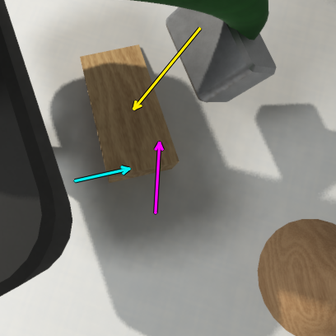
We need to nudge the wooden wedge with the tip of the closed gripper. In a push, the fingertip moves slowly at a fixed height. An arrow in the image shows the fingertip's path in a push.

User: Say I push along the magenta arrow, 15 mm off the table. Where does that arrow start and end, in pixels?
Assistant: From [155, 212] to [159, 142]

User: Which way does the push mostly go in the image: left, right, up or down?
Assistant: up

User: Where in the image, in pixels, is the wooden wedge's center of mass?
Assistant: [128, 123]

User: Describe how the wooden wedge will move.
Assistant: It slides, and turns counterclockwise by about 15° (seen from above).
